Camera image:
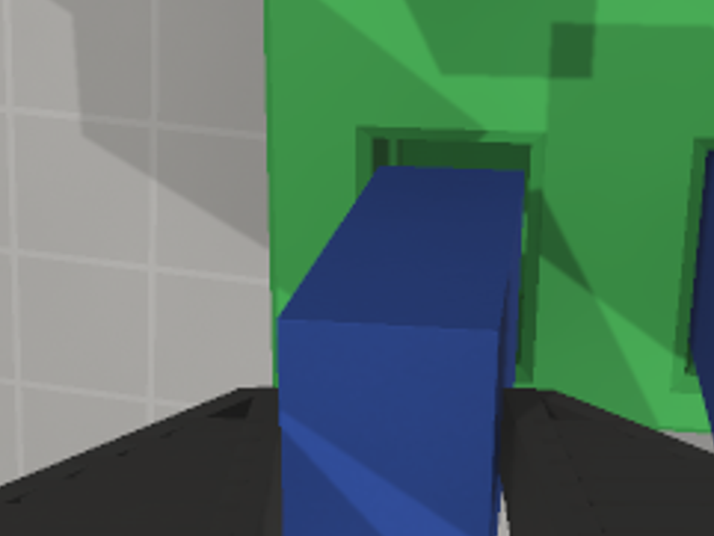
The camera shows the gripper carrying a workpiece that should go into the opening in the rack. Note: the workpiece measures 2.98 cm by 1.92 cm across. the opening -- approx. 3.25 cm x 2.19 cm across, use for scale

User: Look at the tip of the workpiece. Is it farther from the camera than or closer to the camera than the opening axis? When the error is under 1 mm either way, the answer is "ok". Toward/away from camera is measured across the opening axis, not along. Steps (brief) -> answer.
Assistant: Tip at [448, 275], opening at [446, 258]
Gap along the axis ≈ 6.1 mm
Pushed straight in, it lands at [452, 262]
Its miss has a component of 2.2 px farther from the camera
Scale that way ≈ 6.8 px/mm
Offset = 2.2 / 6.8 = 0.3 mm
Answer: ok
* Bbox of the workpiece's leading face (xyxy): [378, 165, 524, 381]
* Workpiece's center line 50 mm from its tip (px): [401, 426]
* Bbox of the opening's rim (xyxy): [369, 140, 530, 370]
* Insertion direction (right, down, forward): [0.15, -0.34, 0.93]
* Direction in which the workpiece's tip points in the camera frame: [0.15, -0.34, 0.93]
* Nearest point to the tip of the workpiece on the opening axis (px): [442, 271]
